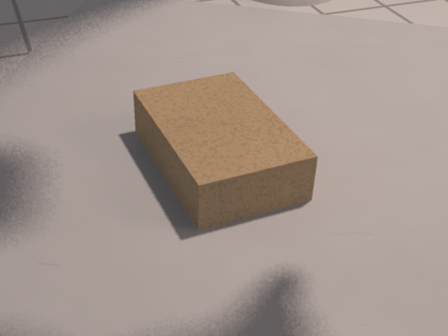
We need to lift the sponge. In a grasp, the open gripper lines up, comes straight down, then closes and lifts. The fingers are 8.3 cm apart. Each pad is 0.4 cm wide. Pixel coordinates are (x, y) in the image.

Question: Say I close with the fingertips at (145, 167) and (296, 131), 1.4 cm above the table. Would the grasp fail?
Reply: No
